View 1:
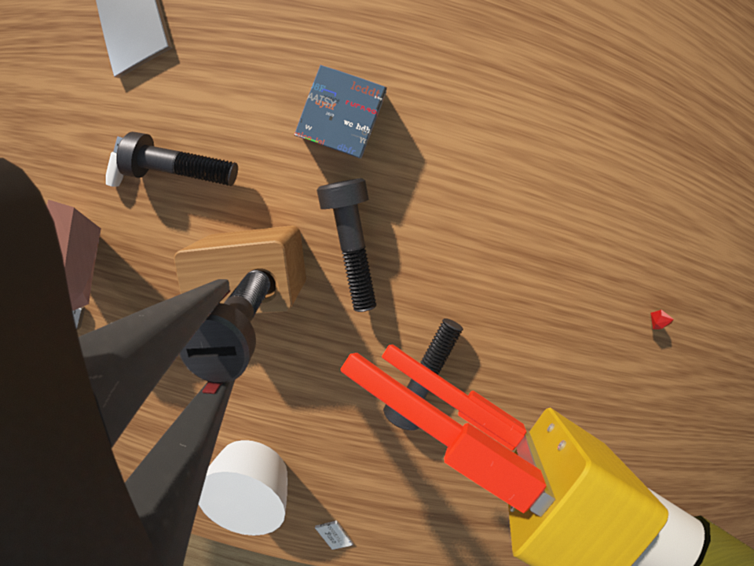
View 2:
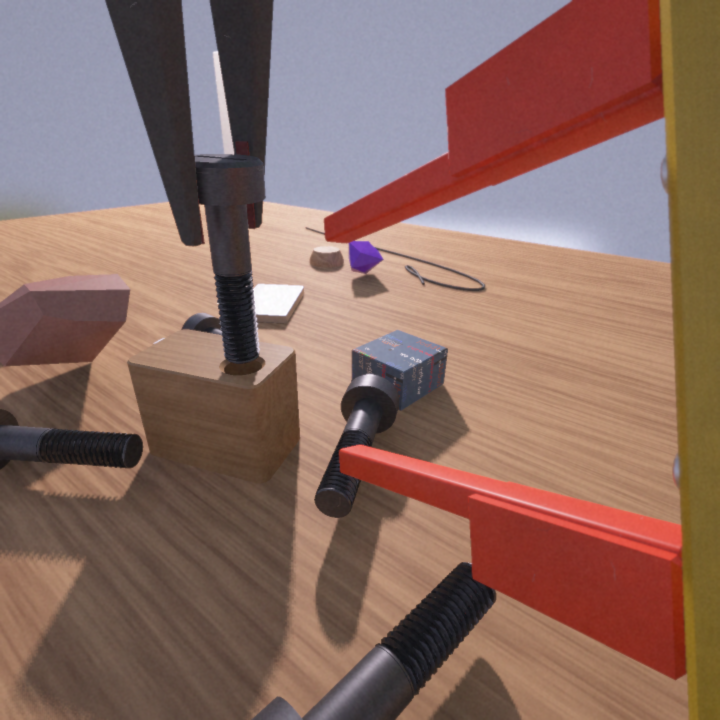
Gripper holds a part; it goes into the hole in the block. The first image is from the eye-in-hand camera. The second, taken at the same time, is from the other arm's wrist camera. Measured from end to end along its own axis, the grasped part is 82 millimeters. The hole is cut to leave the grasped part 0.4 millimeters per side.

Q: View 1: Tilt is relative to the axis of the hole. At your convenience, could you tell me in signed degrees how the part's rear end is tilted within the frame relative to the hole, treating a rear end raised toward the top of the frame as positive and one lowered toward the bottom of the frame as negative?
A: -2°
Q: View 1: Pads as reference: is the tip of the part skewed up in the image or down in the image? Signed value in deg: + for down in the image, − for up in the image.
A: -2
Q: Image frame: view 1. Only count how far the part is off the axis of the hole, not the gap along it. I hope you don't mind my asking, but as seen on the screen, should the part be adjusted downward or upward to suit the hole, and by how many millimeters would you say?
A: Downward, 2.3 mm
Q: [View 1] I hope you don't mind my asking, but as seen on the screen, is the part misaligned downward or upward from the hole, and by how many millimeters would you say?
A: Upward, 2.3 mm
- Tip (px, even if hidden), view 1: (257, 283)
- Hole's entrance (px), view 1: (261, 285)
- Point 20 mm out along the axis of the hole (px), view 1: (251, 297)
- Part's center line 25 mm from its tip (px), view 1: (246, 299)
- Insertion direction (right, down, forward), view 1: [0.00, -0.29, 0.96]
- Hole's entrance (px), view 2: (242, 364)
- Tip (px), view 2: (242, 355)
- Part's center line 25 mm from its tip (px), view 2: (236, 304)
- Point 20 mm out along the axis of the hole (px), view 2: (237, 323)
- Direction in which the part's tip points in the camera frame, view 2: [-0.04, 0.86, 0.50]
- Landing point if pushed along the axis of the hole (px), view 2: (243, 361)
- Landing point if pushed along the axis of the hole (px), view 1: (258, 281)
